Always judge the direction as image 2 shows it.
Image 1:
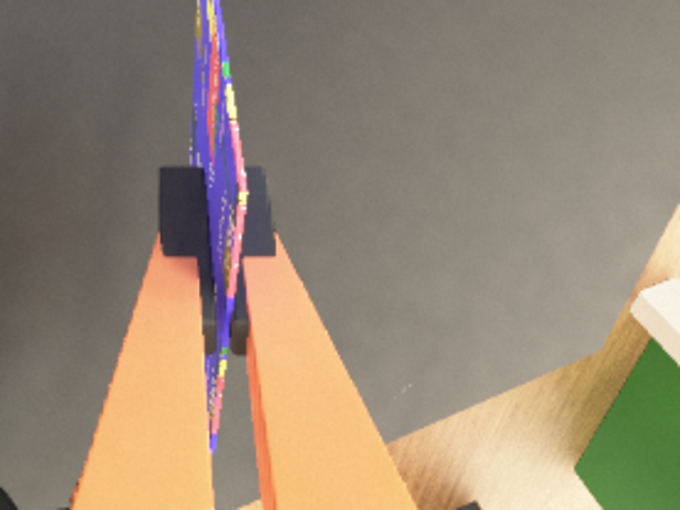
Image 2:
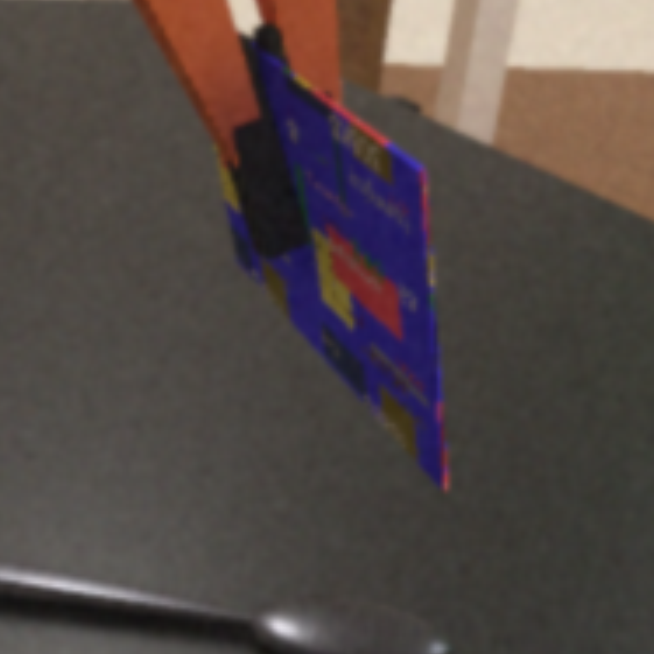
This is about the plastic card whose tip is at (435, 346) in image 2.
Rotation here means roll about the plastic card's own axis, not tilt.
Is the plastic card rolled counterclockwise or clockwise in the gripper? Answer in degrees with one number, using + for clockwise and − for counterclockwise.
3
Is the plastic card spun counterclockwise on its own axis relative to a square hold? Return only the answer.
no
